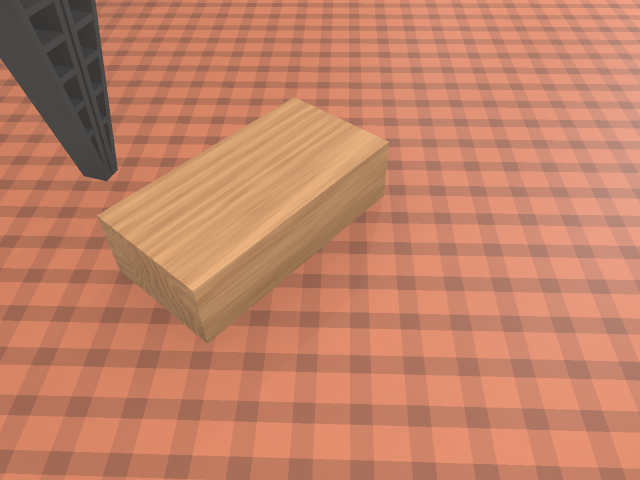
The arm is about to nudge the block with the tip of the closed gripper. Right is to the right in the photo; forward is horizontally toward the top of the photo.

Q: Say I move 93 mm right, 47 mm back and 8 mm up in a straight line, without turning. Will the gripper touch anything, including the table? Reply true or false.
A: true
